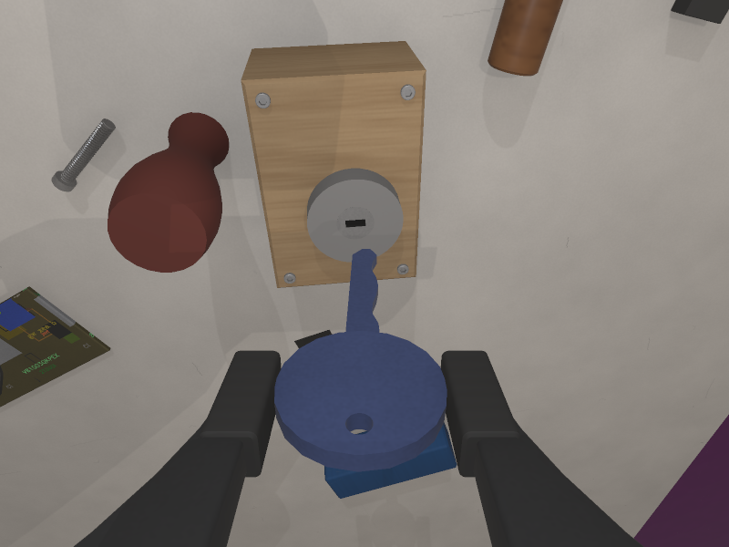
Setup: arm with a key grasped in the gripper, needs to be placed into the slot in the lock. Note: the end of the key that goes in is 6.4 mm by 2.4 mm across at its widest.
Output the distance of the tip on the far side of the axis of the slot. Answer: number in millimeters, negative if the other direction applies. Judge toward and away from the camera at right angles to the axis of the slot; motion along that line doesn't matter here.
-17
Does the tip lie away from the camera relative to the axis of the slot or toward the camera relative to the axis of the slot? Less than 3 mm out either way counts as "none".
Toward
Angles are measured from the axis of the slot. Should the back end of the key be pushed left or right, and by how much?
Right, 6°
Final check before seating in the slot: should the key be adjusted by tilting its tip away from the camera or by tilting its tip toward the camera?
It should be adjusted by tilting its tip 7° toward the camera.
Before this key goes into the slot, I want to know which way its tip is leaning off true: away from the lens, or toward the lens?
Away from the lens
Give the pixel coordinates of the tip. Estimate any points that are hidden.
(366, 253)
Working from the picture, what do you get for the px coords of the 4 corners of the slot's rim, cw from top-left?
(345, 220), (365, 219), (365, 226), (345, 227)
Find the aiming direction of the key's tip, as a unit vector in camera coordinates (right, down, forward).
[0.02, -0.51, 0.86]
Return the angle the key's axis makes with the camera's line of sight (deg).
29°
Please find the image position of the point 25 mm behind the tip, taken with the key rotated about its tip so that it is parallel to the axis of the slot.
(378, 324)
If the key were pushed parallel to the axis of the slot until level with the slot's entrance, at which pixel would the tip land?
(353, 177)
